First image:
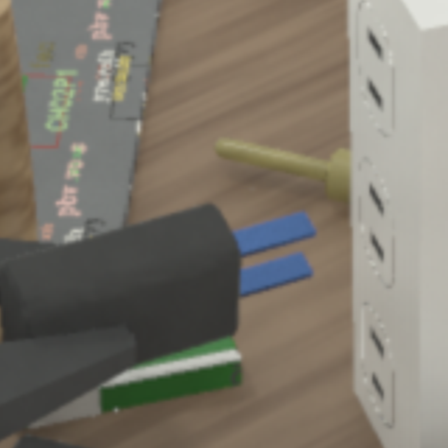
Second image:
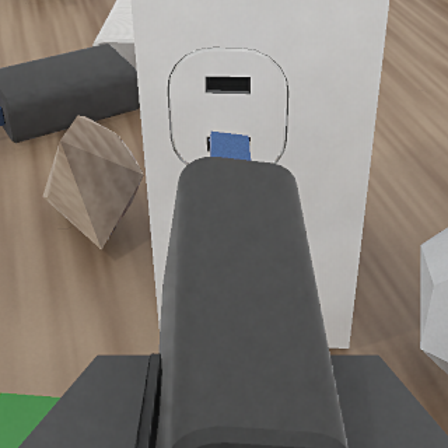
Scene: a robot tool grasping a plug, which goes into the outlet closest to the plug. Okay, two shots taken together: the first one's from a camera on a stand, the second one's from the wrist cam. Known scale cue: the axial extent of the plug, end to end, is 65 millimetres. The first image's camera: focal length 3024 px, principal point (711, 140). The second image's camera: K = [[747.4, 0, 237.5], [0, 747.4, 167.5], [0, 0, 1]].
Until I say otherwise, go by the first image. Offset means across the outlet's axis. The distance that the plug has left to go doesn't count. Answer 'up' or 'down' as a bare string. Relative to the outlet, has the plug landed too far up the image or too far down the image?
down

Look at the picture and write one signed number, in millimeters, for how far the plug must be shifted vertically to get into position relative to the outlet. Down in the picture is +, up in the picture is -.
-1.2 mm

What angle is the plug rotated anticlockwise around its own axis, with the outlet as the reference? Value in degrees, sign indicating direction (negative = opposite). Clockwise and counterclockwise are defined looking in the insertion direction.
-10

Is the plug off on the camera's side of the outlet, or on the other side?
the other side

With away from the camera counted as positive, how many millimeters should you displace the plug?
-1.1 mm

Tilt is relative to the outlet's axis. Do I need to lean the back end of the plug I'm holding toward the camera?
No.

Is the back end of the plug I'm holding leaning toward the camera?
Yes.

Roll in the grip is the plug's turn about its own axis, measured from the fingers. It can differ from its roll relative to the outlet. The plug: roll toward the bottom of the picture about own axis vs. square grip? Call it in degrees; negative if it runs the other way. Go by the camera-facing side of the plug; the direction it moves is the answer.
10

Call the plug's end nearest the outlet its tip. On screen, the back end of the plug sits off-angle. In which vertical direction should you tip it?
Up
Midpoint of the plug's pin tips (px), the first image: (309, 243)
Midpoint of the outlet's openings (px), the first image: (376, 222)
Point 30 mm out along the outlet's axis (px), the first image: (239, 253)
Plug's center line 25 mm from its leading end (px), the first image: (198, 276)
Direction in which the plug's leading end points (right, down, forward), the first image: [0.87, -0.26, 0.43]
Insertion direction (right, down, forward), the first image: [0.91, -0.20, 0.36]
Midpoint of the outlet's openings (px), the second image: (228, 115)
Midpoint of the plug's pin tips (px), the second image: (223, 167)
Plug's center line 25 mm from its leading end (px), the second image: (228, 264)
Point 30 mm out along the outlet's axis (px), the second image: (216, 213)
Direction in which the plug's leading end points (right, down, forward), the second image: [-0.05, -0.56, 0.83]
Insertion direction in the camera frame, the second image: [0.05, -0.56, 0.83]
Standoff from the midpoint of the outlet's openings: 14.8 mm
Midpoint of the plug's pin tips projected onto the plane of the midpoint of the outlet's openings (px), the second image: (228, 123)
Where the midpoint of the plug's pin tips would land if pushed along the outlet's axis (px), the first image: (376, 228)
